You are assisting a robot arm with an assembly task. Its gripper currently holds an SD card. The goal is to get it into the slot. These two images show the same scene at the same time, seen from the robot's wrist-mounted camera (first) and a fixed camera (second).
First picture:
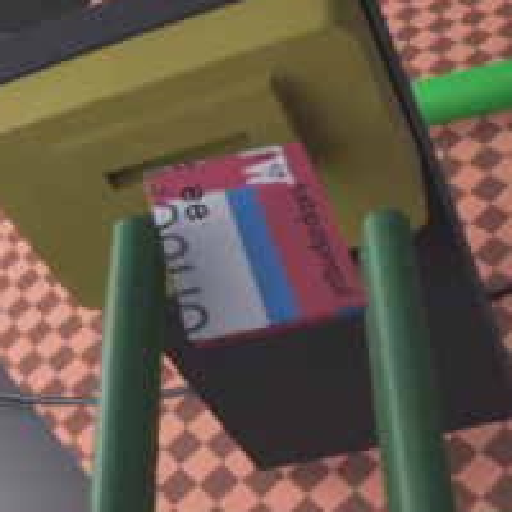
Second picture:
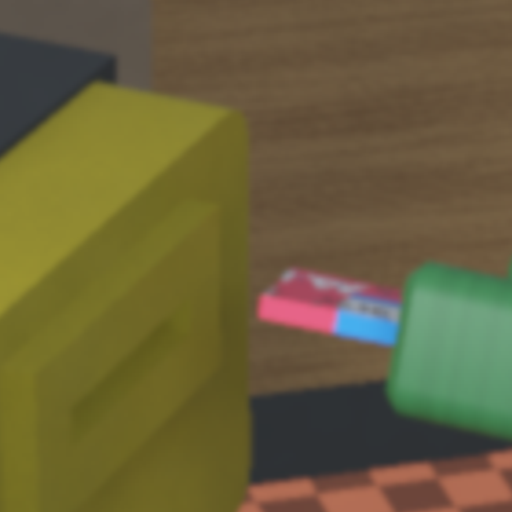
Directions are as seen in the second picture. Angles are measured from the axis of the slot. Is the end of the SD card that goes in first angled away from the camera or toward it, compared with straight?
toward
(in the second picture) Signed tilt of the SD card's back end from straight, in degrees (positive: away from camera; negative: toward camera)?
+16°
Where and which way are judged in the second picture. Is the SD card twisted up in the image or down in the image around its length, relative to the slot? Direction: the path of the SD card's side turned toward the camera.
up
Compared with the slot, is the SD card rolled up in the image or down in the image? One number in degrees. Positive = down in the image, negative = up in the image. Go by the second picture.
-21
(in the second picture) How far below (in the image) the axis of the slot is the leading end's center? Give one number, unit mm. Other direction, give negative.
-10
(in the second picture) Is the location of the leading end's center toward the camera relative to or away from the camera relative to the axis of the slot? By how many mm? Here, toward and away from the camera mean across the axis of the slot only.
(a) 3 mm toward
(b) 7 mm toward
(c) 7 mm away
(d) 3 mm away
c
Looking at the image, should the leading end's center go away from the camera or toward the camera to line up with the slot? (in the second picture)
toward
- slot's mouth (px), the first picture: [178, 162]
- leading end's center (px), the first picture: [223, 160]
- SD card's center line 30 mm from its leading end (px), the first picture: [277, 314]
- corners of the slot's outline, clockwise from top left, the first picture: [103, 174], [246, 130], [256, 149], [114, 191]
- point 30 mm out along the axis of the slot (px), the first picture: [160, 302]
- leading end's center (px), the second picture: [274, 291]
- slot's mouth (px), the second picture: [132, 370]
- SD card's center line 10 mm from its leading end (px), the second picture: [376, 312]
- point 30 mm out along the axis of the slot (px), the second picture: [421, 432]
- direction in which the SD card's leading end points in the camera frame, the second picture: [-0.98, -0.20, -0.01]
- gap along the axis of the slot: 10 mm
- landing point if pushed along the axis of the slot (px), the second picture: [181, 272]
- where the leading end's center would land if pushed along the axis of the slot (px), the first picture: [226, 118]
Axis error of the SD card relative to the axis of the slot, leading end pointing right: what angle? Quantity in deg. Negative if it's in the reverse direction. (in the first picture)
-16
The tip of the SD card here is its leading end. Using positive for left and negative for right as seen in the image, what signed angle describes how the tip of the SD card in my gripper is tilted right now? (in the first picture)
16°
